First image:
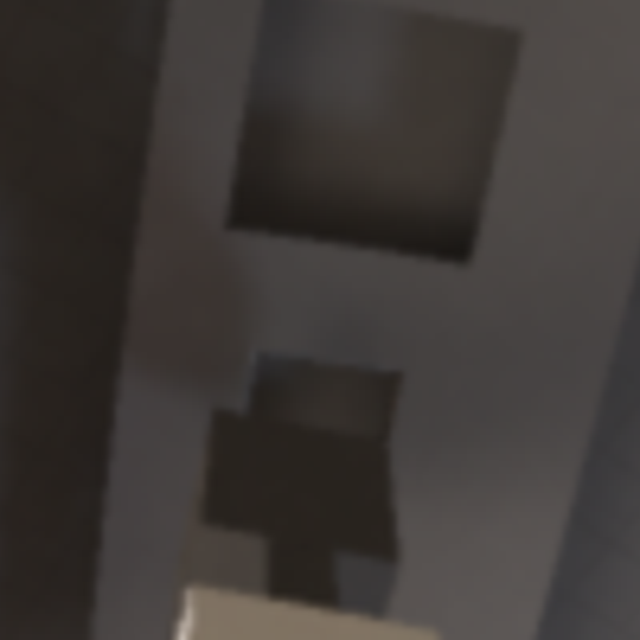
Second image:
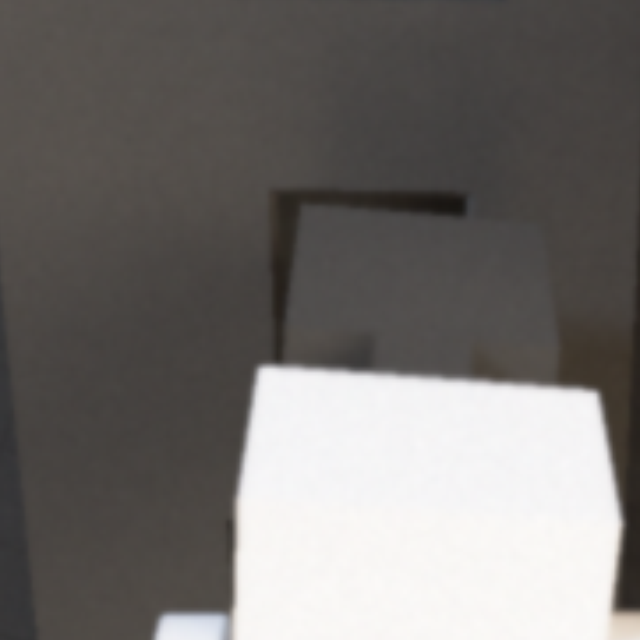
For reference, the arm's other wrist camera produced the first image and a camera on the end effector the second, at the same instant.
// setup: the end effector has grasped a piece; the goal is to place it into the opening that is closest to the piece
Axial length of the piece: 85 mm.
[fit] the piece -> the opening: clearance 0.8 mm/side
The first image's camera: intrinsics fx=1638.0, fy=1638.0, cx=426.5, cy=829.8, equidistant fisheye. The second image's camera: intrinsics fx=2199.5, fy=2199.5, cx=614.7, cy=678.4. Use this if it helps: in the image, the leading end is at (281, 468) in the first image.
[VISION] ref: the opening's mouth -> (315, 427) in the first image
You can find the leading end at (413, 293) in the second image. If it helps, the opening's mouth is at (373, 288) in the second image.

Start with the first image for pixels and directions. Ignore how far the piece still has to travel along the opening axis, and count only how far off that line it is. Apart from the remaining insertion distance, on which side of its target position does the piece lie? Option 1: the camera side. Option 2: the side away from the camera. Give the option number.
2
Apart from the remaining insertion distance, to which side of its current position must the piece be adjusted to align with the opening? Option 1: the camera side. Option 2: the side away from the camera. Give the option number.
1
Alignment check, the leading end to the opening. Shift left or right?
Right
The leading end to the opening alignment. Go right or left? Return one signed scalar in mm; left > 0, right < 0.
-4.5
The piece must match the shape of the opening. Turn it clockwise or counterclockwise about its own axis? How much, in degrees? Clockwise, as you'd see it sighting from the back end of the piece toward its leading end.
4° counterclockwise
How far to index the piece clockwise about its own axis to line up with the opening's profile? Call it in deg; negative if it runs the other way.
-4
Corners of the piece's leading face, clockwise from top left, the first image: (243, 415), (340, 435), (317, 520), (222, 501)
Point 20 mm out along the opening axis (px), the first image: (315, 493)
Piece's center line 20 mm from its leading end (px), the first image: (279, 541)
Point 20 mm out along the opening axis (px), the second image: (370, 361)
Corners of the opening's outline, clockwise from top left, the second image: (276, 197), (466, 200), (465, 375), (283, 373)
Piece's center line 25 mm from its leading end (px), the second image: (413, 391)
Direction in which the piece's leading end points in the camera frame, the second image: [-0.08, -0.50, 0.86]
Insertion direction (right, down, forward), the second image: [-0.08, -0.50, 0.86]
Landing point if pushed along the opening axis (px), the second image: (413, 263)
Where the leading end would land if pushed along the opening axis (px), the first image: (281, 440)
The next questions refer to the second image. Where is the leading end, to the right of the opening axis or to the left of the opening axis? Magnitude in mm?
4.1 mm right
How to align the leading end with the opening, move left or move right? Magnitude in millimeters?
4.1 mm left
